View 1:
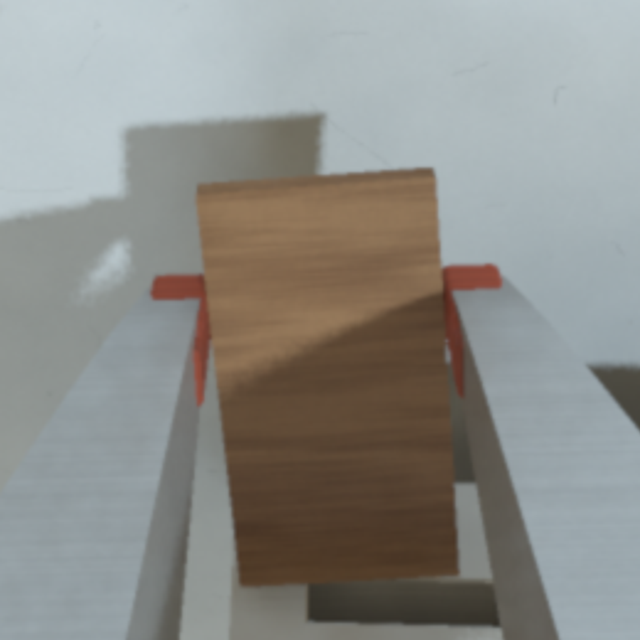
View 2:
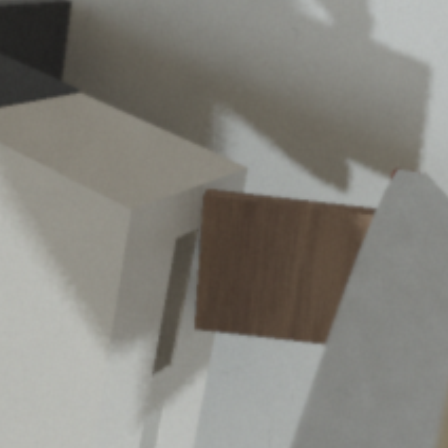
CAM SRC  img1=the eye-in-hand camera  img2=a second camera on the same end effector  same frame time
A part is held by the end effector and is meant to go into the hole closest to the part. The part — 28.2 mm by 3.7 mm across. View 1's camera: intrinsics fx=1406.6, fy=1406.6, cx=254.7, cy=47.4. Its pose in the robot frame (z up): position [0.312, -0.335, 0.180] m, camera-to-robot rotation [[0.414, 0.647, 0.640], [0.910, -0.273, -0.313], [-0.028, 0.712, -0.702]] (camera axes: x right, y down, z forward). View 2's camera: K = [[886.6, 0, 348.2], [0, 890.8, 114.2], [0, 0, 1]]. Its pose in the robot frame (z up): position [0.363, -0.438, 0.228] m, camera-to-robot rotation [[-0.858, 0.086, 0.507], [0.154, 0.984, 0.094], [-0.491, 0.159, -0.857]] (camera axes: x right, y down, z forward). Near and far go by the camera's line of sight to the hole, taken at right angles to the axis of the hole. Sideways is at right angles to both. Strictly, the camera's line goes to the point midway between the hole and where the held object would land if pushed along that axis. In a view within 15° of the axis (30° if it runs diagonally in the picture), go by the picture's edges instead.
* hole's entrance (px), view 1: (425, 601)
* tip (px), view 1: (349, 573)
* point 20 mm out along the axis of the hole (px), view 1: (440, 530)
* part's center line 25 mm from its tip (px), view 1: (334, 403)
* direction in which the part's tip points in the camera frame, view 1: [0.09, 0.95, 0.29]
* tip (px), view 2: (200, 259)
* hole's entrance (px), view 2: (174, 304)
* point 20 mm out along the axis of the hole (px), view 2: (257, 350)
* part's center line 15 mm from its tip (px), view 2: (277, 268)
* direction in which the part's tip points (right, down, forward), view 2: [-0.99, -0.12, 0.00]
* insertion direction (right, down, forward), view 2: [-0.84, -0.33, 0.42]
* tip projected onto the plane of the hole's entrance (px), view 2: (191, 255)
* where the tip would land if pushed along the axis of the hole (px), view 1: (348, 580)

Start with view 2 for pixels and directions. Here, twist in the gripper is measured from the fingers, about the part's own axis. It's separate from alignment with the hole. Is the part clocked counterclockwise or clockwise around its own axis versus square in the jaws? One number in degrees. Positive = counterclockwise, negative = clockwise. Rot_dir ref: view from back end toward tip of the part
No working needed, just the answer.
0

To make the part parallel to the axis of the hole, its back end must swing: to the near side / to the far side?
near side

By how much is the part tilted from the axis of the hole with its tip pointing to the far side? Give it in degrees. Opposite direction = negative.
-21

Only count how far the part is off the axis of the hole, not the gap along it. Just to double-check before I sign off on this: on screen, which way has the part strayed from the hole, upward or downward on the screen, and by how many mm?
Upward, 10 mm

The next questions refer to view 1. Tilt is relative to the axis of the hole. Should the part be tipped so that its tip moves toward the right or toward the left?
Its tip should move toward the left.

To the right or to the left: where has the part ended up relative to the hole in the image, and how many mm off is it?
To the left, 10 mm

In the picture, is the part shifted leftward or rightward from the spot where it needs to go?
It's shifted leftward.
